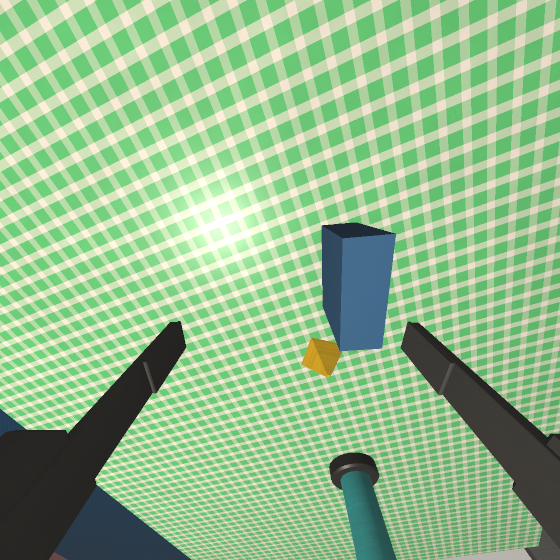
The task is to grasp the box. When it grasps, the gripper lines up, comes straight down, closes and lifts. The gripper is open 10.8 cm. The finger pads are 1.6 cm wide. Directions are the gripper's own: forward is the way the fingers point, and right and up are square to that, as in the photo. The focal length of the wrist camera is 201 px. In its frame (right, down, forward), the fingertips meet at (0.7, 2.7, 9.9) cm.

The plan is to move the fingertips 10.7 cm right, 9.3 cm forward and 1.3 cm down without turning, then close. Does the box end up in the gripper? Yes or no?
No

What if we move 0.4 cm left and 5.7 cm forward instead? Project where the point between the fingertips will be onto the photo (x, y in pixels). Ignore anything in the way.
(283, 287)

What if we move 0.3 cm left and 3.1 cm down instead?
(286, 381)
